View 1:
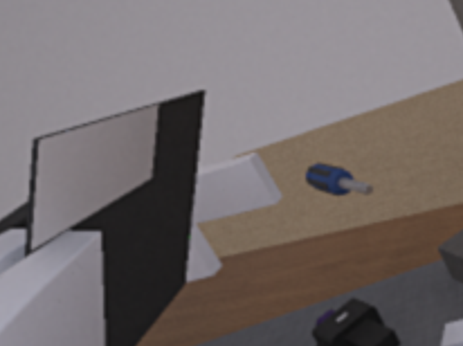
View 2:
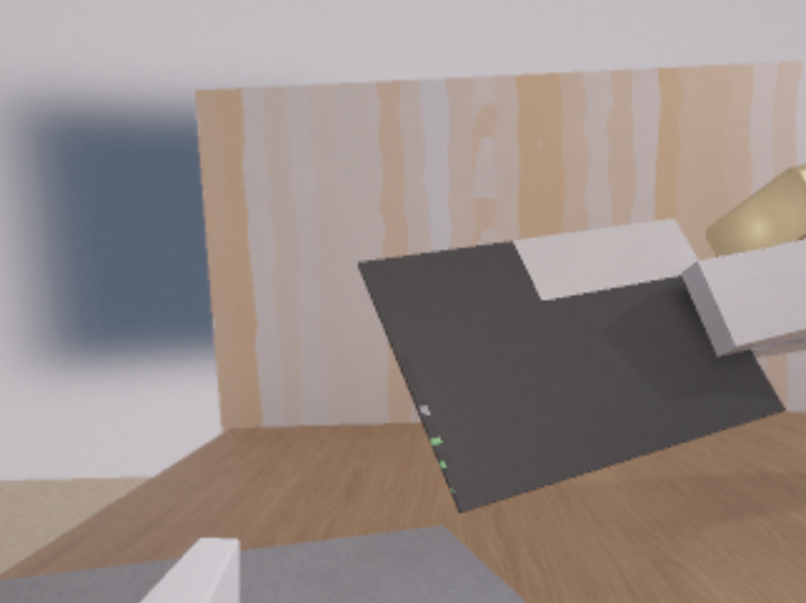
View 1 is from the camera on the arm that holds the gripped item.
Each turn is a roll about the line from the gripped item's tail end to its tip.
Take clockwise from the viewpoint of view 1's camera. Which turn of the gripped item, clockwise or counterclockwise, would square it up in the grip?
Counterclockwise

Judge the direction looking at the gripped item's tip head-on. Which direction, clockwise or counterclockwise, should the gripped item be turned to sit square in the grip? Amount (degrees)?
6° clockwise

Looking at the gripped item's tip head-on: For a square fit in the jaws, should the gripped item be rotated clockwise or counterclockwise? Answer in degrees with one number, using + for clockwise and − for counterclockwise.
6

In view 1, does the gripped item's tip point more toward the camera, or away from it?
Away

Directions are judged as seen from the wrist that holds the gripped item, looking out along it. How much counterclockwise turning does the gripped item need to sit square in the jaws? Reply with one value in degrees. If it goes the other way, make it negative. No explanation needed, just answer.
6
